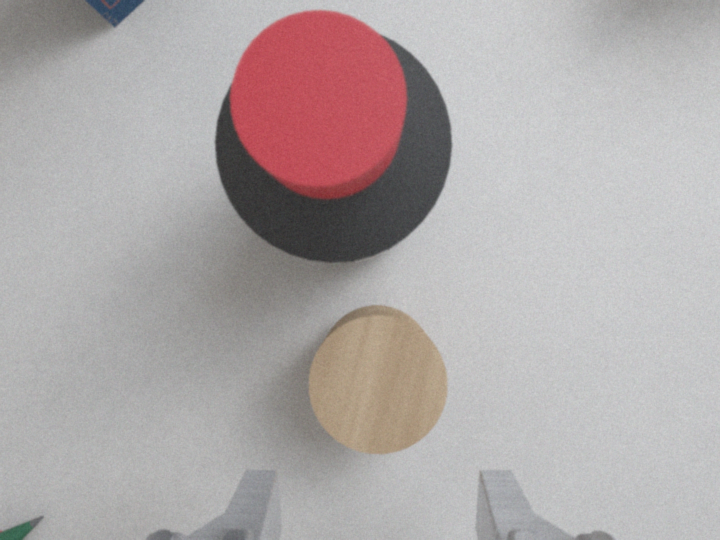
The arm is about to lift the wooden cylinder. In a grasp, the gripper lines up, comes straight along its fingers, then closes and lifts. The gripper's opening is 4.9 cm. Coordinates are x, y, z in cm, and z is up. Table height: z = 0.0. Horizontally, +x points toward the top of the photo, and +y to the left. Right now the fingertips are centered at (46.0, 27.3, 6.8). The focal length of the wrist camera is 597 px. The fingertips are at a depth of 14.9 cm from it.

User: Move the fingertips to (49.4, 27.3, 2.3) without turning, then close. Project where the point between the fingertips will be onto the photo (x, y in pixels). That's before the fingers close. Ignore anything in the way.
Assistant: (375, 338)

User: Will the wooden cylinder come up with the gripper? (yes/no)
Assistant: yes

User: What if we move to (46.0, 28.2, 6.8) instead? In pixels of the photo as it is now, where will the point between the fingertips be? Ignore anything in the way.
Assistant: (341, 500)

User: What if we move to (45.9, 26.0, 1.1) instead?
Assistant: (415, 439)
